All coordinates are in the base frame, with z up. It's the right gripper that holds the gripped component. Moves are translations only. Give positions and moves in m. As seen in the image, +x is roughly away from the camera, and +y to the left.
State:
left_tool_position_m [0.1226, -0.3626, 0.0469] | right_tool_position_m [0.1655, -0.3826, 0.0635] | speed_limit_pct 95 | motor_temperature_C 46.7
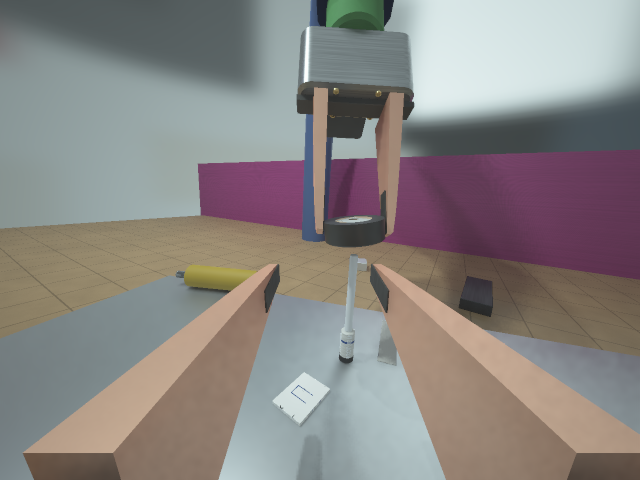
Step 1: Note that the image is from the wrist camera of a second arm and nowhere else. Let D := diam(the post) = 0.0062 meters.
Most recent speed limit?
95%
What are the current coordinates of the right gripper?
[0.1655, -0.3826, 0.0635]
